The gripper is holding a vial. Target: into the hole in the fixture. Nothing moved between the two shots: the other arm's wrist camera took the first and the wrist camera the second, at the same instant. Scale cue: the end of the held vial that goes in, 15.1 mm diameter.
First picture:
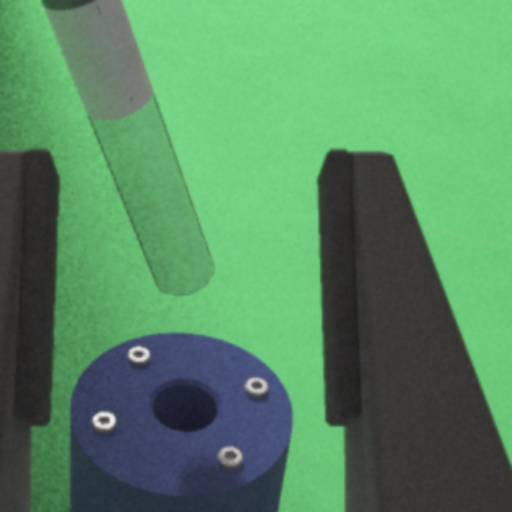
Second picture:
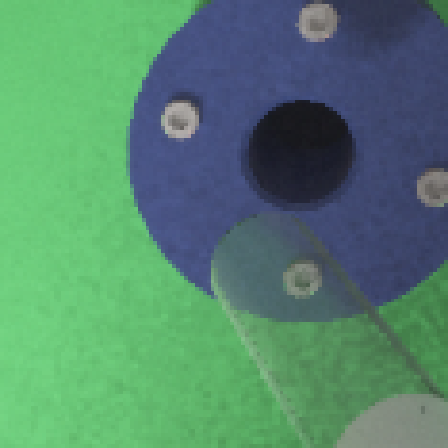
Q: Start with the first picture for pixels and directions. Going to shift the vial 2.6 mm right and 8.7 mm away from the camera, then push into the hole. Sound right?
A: No. That move goes the wrong way. Tilt the vial's back end 18 deg right and 6 deg away from the camera, pivoting on its leading end. Move the vial 2.6 mm right and 8.7 mm towards the camera. Then guide it straight in.

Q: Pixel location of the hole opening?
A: (185, 404)

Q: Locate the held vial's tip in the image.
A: (185, 275)

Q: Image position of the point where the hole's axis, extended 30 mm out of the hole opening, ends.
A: (193, 315)

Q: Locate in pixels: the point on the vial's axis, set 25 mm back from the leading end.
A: (156, 199)

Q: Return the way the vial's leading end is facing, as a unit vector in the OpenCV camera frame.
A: [0.26, 0.73, 0.63]

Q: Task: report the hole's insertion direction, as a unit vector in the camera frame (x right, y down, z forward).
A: [-0.07, 0.81, 0.58]

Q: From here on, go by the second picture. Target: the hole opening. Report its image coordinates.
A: (300, 153)

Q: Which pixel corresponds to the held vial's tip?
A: (263, 263)

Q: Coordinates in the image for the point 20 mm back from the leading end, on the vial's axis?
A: (305, 324)

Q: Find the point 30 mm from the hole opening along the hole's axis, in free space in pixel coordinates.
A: (292, 193)

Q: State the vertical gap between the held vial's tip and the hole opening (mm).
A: 34.9

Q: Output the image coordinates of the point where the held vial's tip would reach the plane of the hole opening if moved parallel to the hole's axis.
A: (277, 204)

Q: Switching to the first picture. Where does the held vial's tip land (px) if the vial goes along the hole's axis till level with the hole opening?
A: (177, 379)

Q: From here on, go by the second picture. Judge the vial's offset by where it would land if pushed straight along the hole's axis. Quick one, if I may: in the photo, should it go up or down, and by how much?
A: Up, 8.0 mm

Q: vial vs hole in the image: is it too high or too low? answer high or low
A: low
